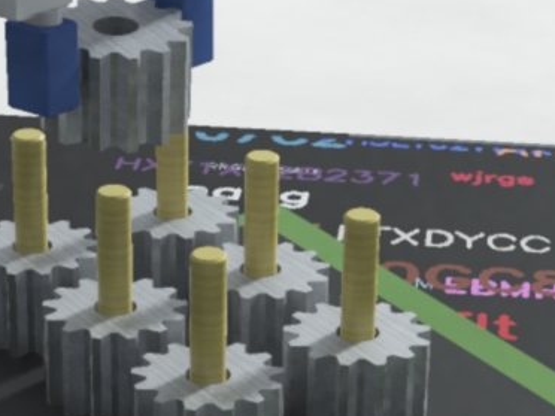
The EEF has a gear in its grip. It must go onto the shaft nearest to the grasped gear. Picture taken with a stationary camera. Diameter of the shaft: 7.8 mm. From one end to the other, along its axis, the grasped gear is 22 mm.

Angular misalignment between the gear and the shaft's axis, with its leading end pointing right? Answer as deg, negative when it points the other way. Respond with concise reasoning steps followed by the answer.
Leading end at (114, 118)
20 mm back along its center line: (115, 33)
If it were straight, that would be at (113, 30)
The difference has a component of 1.8 px right
At about 4.7 px/mm, that's 1.8 / 4.7 = 0.4 mm
Its back end leans asin(0.4 / 20) = 1° that way, so its leading end points left
So: -1
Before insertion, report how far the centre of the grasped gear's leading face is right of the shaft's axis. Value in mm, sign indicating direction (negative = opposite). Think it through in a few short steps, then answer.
Leading end at (114, 118), shaft at (113, 190)
Gap along the axis ≈ 16.9 mm
Pushed straight on, it lands at (115, 190)
Its miss has a component of 2.2 px right
Scale that way ≈ 4.54 px/mm
Offset = 2.2 / 4.54 = 0.5 mm
So: 0.5
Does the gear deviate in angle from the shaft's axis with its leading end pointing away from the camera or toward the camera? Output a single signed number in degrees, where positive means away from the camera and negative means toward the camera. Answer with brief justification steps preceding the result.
If it were straight, the gear would be seen about 69° from end-on
It's seen about 64° from end-on
Its back end leans 69 - 64 = 5° toward the camera, so its leading end points away from the camera
So: 5
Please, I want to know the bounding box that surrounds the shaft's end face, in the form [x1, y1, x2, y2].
[98, 184, 128, 196]
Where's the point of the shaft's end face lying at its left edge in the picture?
(98, 190)
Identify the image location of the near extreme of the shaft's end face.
(113, 196)
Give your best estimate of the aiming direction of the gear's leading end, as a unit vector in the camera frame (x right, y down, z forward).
[-0.04, 0.83, 0.55]
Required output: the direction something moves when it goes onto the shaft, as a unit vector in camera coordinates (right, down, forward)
[-0.01, 0.88, 0.48]
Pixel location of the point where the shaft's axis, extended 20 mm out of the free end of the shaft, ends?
(112, 105)
